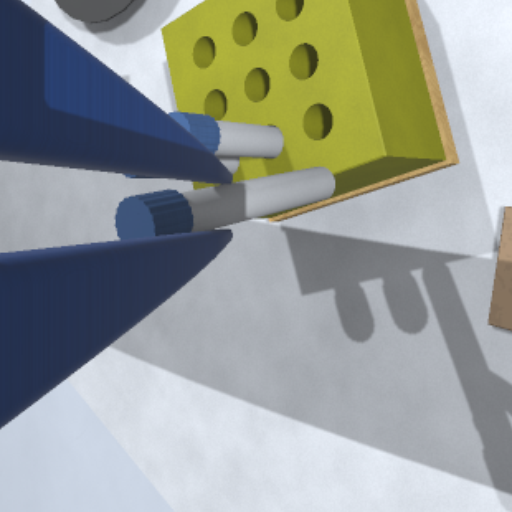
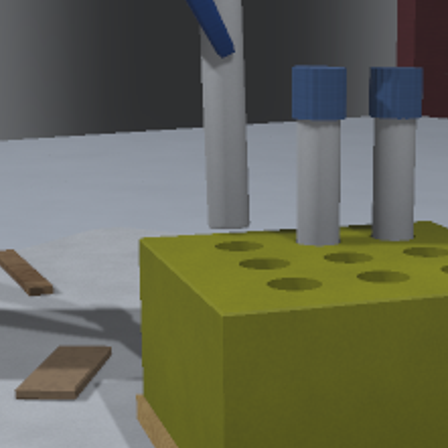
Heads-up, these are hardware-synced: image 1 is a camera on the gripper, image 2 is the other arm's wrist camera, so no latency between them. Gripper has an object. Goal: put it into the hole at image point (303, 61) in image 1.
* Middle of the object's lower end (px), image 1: [322, 182]
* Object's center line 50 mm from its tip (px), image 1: [223, 205]
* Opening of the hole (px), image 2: [264, 263]
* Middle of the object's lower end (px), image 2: [229, 228]
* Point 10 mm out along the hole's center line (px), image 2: [264, 222]
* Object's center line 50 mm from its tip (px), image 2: [221, 43]
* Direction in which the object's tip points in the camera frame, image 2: [0.02, 0.99, 0.11]
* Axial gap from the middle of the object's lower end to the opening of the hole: 1 mm
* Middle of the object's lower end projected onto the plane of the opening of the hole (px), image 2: [229, 231]
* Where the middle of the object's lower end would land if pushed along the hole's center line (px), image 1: [323, 182]

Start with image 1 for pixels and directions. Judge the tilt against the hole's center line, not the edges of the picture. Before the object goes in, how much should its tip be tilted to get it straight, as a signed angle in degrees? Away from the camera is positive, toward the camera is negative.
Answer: -3°

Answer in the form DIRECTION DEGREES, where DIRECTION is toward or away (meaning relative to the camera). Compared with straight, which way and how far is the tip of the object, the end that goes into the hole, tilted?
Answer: away 3

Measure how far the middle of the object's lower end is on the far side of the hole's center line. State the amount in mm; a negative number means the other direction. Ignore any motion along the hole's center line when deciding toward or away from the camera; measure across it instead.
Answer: -15

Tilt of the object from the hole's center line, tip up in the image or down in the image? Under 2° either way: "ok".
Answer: Up

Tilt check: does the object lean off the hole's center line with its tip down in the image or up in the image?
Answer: Up

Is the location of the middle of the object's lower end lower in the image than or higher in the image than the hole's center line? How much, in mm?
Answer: Lower, 40 mm
